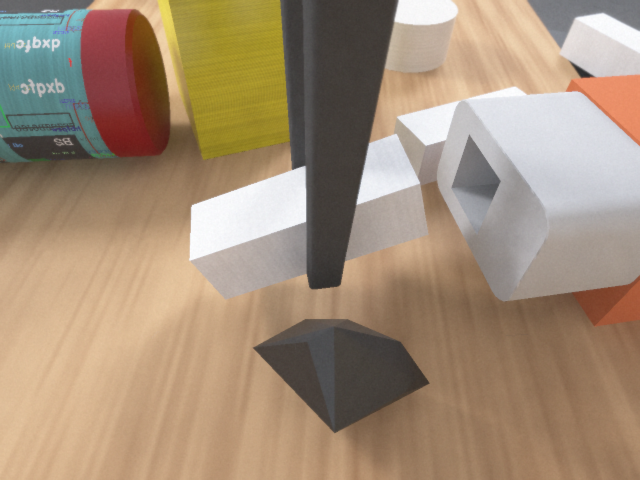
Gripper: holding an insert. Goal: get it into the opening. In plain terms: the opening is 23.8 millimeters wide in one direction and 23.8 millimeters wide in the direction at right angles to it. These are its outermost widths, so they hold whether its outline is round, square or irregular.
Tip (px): (412, 184)
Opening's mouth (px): (473, 185)
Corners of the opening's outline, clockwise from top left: (469, 134), (500, 181), (476, 235), (451, 188)
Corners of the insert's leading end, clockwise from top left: (396, 133), (420, 183), (428, 234), (406, 185)

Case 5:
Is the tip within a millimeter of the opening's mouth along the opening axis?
No
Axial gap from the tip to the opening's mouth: 23.0 mm
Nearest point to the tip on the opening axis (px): (407, 191)
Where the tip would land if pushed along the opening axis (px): (481, 178)
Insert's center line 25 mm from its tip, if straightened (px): (334, 192)

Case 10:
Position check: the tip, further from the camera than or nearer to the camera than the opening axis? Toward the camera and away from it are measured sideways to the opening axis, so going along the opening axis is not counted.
Nearer

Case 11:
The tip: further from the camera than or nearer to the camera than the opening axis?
Nearer

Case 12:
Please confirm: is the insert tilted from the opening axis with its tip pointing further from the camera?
No

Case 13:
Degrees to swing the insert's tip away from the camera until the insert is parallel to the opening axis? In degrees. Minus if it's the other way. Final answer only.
13.1

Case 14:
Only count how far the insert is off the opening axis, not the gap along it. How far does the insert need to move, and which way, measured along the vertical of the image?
2.0 mm toward the bottom

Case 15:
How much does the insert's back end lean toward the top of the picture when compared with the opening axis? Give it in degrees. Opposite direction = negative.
-13.1
